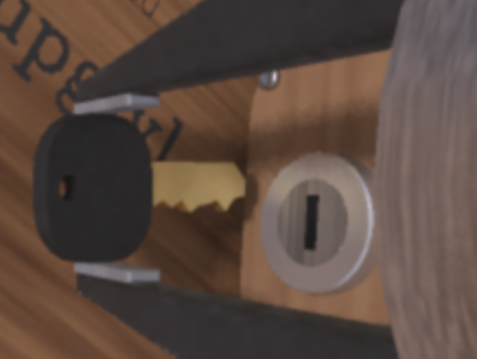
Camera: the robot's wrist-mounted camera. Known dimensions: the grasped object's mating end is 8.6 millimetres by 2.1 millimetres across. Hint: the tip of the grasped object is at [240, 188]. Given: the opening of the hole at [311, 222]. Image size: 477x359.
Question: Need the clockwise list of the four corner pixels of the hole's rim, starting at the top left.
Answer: [307, 195], [319, 195], [316, 250], [303, 249]
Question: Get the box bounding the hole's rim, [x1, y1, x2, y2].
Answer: [303, 195, 319, 250]
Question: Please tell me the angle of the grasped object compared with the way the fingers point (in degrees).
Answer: 67°
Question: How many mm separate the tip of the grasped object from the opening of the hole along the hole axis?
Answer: 3.1 mm
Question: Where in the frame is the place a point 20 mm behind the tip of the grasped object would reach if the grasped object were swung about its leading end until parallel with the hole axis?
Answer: [151, 177]
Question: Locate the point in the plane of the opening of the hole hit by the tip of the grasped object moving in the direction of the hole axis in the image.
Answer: [253, 189]
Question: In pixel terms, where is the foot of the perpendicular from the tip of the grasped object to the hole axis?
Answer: [298, 221]
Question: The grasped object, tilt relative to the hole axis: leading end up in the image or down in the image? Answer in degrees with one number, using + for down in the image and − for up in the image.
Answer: -4
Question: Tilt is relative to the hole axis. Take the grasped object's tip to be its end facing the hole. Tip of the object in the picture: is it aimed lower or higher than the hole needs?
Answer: higher
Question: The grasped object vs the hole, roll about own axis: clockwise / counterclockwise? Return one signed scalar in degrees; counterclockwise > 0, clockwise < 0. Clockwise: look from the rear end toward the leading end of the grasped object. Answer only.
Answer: 0
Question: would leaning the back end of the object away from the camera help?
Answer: yes
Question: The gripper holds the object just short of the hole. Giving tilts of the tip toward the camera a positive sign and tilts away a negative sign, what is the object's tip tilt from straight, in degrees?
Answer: -8°
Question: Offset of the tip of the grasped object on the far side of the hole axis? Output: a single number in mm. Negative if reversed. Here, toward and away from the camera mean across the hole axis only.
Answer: 13.8
